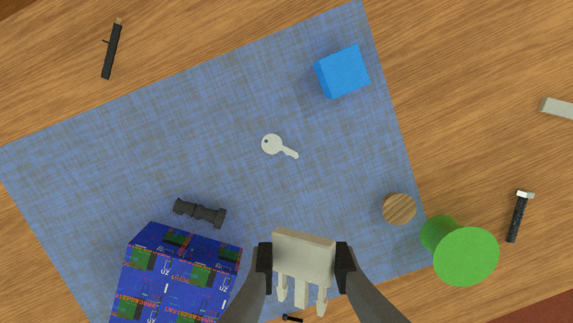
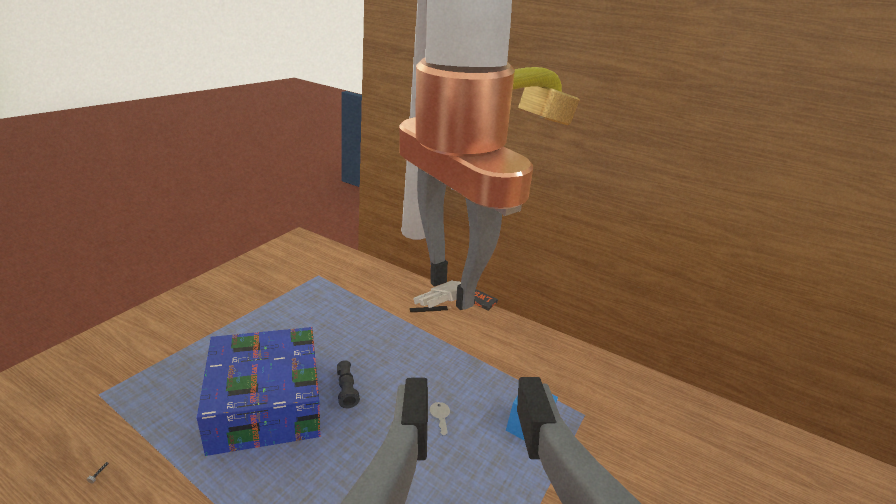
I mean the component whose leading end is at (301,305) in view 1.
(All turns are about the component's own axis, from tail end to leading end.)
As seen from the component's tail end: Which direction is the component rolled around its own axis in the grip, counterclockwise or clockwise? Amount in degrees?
Clockwise, 27.1 deg
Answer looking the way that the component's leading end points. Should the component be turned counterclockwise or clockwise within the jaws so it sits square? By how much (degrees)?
Counterclockwise, 27.1 deg
